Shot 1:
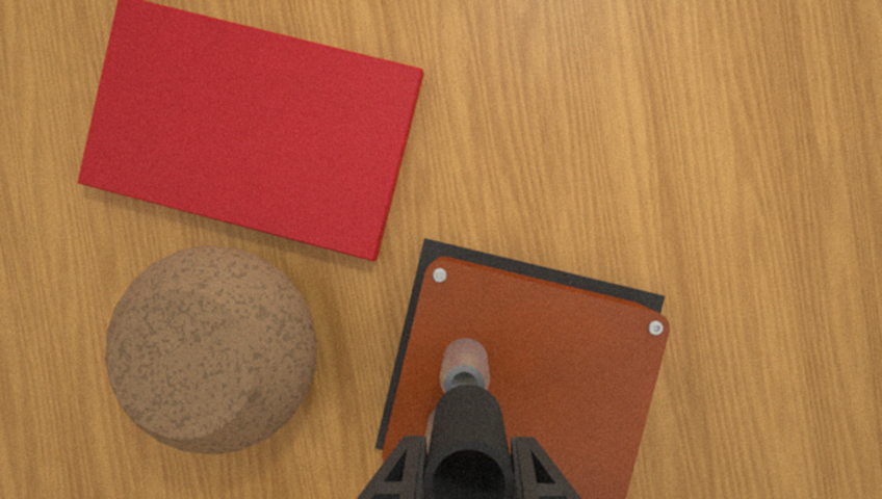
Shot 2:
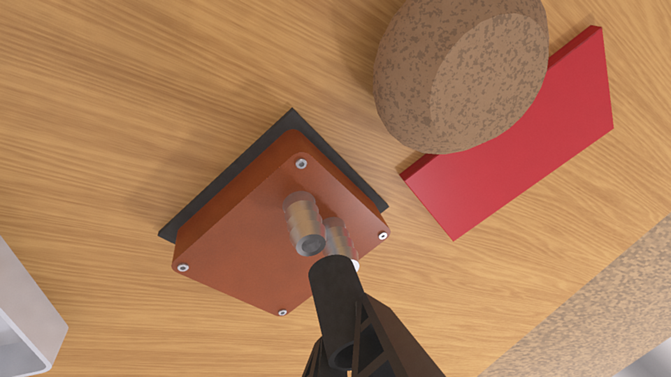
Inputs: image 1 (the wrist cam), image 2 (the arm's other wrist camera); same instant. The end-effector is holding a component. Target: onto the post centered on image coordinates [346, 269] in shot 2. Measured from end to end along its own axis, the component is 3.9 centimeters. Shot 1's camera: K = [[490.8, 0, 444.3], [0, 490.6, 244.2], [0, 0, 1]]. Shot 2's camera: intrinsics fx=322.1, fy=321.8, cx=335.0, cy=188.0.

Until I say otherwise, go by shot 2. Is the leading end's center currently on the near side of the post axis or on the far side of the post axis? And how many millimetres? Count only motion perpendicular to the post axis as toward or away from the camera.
6 mm to the near side
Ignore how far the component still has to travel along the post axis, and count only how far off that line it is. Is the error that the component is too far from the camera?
No
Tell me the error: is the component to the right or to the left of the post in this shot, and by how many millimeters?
To the left, 7 millimeters
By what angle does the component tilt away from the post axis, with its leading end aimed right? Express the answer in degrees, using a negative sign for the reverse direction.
1
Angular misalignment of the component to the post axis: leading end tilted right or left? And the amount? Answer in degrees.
1° right
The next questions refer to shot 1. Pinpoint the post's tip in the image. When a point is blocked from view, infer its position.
[464, 384]
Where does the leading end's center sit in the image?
[468, 417]
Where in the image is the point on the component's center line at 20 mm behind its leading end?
[468, 447]
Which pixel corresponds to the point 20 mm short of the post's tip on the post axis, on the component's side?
[463, 408]
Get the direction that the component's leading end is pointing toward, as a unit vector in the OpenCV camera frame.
[0.04, -0.05, 1.00]
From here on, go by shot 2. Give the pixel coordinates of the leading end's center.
[331, 270]
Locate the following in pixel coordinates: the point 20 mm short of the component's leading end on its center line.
[343, 309]
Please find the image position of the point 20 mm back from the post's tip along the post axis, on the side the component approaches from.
[360, 305]
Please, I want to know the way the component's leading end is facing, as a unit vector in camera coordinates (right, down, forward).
[-0.25, -0.56, 0.79]
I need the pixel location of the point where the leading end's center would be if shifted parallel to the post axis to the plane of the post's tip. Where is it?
[329, 265]
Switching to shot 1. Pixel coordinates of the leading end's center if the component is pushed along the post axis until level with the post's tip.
[468, 414]
